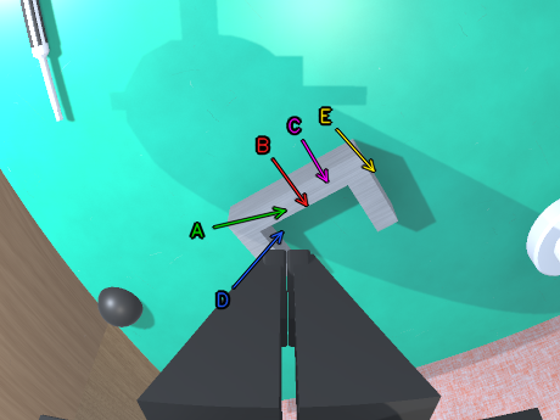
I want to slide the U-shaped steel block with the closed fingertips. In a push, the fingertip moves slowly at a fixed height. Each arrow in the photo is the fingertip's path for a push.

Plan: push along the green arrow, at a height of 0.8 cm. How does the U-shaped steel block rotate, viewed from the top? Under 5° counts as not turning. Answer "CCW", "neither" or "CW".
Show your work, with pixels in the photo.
The push goes from (214, 227) to (284, 210).
In the photo, it goes mostly right.
The center of mass is at (306, 206).
The push's line passes through the center of mass.
Pushing right, through the center of mass, slides it with almost no turn.
Answer: neither
